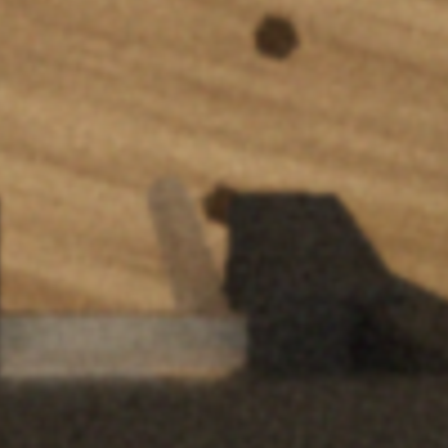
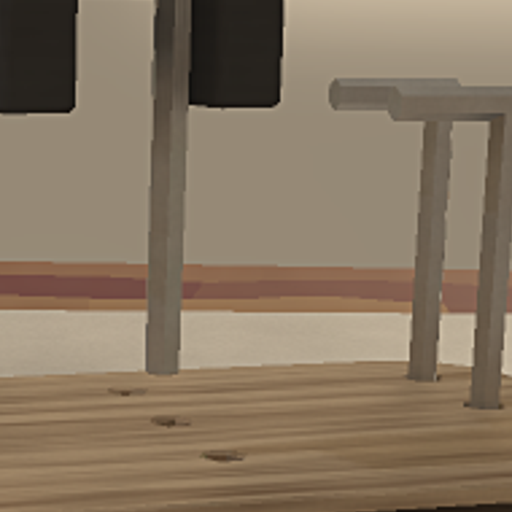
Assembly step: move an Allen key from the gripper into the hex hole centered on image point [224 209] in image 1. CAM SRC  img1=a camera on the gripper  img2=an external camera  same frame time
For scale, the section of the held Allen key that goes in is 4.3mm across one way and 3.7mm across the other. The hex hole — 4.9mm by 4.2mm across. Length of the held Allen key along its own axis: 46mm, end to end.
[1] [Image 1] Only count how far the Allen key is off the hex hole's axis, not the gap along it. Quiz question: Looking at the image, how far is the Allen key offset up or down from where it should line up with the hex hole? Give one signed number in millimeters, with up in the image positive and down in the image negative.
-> +3.7 mm
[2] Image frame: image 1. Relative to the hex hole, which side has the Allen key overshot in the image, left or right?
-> Left
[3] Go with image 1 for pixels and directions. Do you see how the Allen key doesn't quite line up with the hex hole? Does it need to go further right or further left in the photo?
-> It needs to go further right.
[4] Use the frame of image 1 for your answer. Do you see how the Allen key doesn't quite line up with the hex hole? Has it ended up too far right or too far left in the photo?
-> It's ended up too far left.
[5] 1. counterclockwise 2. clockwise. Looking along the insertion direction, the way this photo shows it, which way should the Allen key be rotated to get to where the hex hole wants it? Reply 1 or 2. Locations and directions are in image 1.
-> 2
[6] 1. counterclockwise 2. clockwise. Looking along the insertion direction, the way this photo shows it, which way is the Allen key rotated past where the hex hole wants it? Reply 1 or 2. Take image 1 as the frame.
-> 1
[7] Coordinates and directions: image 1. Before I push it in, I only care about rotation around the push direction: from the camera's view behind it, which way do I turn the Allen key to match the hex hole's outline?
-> Clockwise
